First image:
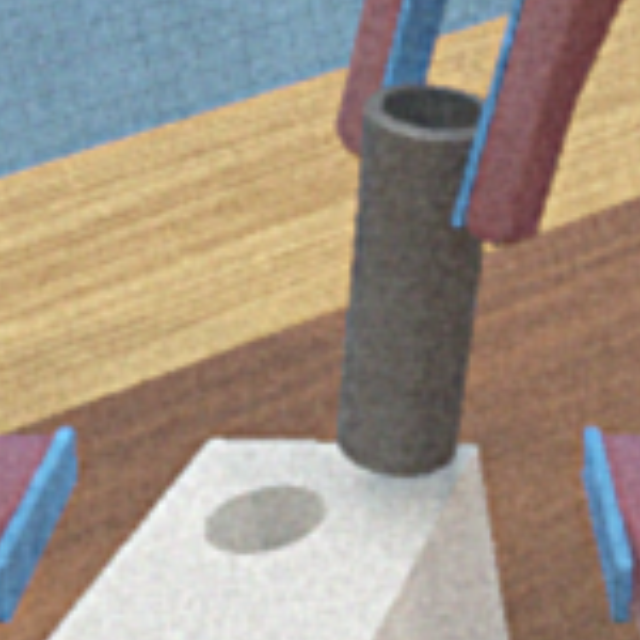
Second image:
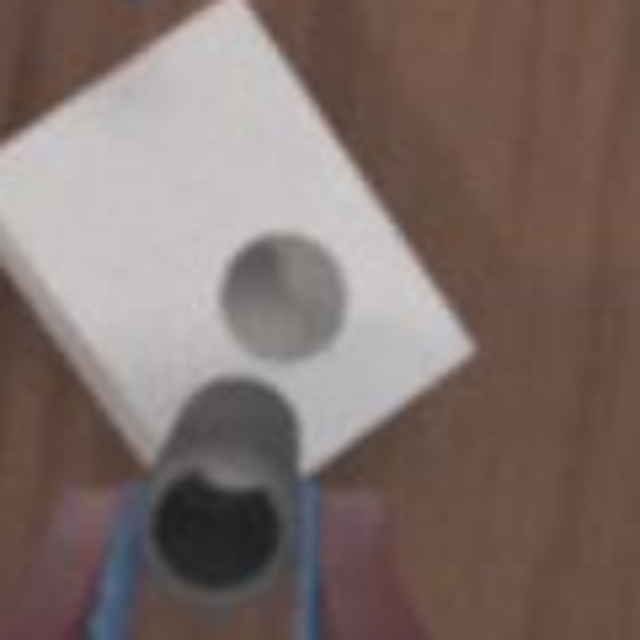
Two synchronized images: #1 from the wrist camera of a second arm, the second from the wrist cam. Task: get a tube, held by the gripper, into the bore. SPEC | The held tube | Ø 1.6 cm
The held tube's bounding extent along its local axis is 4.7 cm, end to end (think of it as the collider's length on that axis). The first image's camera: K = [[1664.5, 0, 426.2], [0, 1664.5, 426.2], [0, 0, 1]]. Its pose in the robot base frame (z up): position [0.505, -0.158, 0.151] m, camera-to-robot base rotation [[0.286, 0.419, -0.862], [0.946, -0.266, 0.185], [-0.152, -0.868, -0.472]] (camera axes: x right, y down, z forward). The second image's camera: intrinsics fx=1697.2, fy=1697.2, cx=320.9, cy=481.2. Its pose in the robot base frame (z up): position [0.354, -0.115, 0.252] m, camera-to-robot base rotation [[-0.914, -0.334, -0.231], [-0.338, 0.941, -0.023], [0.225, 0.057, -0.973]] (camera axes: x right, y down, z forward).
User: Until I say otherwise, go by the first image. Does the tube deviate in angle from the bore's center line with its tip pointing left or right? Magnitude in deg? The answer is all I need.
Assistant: 13.5 deg left
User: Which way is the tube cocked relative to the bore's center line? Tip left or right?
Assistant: Left
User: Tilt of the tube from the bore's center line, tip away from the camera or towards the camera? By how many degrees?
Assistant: 7.1 deg away
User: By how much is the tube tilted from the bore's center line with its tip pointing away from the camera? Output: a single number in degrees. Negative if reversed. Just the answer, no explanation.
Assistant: +7.1
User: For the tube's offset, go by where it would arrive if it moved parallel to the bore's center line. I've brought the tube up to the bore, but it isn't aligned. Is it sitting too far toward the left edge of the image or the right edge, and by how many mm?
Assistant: The right edge, 18.9 mm
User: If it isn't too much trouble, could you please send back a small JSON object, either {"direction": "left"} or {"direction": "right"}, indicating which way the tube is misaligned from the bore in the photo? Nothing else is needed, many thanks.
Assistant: {"direction": "right"}
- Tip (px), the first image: (396, 442)
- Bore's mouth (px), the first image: (264, 518)
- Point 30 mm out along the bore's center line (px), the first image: (216, 311)
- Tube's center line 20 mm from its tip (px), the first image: (411, 309)
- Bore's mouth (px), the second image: (284, 298)
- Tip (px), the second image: (237, 439)
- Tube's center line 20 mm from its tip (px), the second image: (229, 472)
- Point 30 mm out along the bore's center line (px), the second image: (340, 284)
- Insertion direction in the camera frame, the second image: [-0.22, -0.06, 0.97]
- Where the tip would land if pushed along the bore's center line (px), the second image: (228, 438)
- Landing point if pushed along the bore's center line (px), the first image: (404, 481)
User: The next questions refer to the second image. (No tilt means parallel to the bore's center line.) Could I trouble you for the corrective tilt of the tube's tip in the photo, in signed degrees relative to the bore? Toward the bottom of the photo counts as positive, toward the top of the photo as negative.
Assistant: +8.6°
